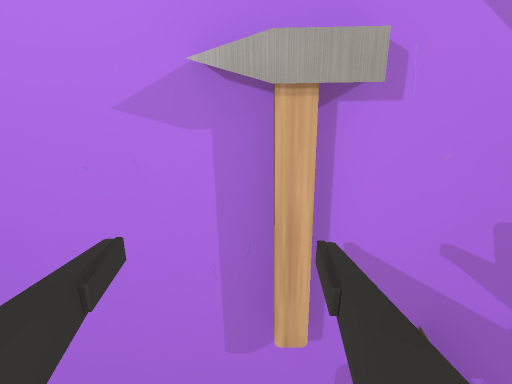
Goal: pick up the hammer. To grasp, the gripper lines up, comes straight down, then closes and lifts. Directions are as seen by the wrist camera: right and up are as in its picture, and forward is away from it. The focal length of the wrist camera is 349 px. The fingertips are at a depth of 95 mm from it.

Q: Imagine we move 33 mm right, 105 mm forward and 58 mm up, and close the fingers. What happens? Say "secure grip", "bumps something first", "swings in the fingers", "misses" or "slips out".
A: secure grip
